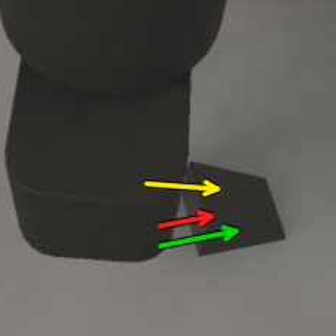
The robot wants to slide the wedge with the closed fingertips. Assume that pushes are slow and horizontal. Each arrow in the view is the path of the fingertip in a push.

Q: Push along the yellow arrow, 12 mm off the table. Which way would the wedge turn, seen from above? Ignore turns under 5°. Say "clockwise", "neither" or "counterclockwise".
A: clockwise
